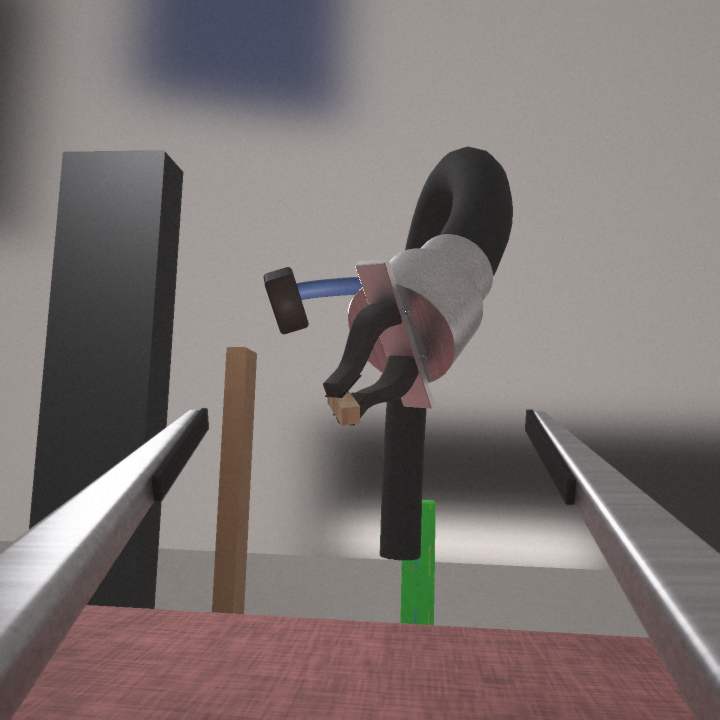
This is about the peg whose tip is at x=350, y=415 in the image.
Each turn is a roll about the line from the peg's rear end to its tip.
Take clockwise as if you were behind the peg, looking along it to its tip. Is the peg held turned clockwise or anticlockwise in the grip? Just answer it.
anticlockwise
